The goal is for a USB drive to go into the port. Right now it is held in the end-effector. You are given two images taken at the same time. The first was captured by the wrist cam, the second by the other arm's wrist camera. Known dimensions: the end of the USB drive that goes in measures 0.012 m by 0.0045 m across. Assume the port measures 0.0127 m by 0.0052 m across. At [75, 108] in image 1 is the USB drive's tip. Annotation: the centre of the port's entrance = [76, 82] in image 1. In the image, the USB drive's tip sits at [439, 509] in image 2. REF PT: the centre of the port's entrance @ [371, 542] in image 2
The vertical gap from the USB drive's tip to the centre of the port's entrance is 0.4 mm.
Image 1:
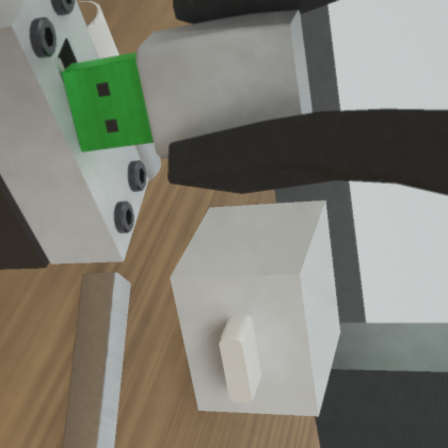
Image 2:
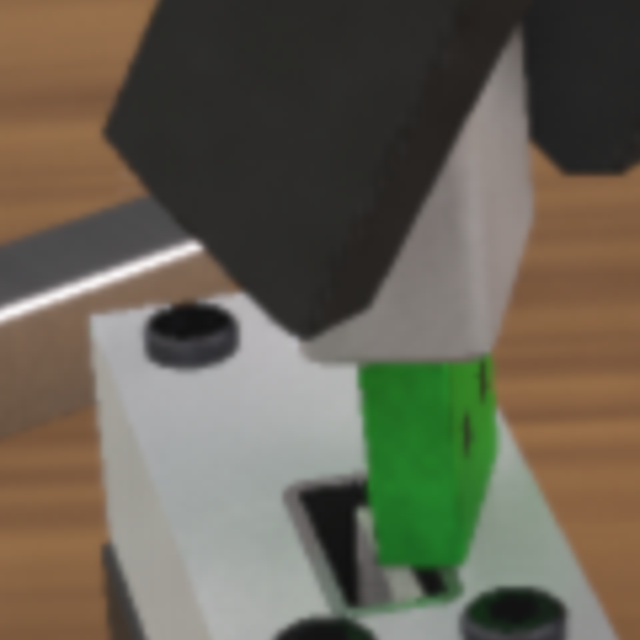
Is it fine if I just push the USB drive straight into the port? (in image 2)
Not yet. Swing the USB drive's tail end 3 degrees right, pivoting on its tip. Turn it 22 degrees counterclockwise, as seen from its tail end. Shift the USB drive 3.5 mm left and 2.3 mm closer to the camera. Then push it straight in.
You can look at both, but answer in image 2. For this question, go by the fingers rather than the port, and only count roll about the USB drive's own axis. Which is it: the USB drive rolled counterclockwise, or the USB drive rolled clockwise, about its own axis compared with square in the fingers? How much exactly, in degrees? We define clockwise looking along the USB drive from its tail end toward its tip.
32 degrees counterclockwise
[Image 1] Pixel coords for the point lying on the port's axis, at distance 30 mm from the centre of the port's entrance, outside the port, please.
[283, 54]
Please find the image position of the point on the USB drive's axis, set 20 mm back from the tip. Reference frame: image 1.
[210, 87]
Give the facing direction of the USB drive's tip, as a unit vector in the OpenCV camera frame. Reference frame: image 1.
[-0.90, 0.04, 0.43]
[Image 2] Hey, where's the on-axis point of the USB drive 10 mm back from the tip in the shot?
[422, 327]
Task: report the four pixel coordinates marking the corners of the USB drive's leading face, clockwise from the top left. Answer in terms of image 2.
[414, 450], [500, 449], [465, 570], [376, 571]
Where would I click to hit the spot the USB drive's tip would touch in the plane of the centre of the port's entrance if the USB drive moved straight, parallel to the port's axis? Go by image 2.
[439, 515]
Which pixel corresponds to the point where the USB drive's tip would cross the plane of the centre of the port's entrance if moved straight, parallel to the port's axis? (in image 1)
[73, 108]
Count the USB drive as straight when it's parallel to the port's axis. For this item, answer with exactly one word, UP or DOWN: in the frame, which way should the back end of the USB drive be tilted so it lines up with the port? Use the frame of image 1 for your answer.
DOWN
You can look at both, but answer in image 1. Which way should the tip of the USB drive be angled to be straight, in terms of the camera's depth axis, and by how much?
Away from the camera, 3°
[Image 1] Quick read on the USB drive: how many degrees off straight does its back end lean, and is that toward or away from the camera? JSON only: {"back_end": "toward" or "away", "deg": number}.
{"back_end": "away", "deg": 3}
